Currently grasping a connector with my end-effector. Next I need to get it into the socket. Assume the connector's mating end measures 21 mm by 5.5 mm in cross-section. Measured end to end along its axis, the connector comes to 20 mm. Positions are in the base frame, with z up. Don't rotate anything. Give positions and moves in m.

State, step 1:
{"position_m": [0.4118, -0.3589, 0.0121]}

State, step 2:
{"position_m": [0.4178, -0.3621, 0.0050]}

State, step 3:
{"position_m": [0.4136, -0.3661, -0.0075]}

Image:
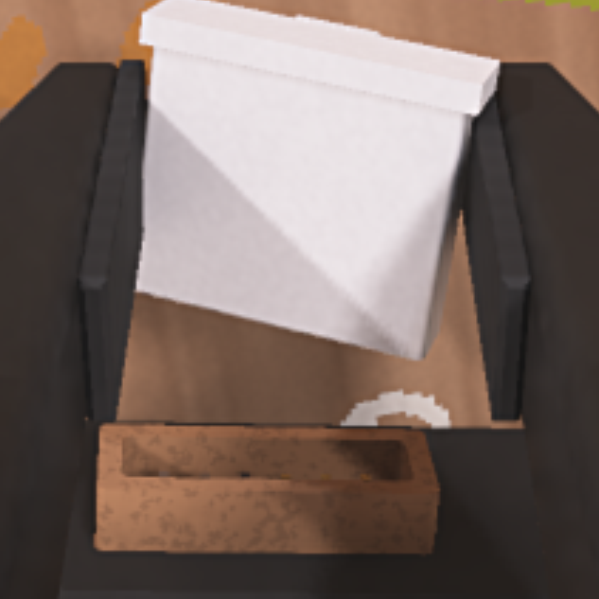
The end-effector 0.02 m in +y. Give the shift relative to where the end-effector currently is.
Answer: [0.0000, 0.0200, 0.0000]
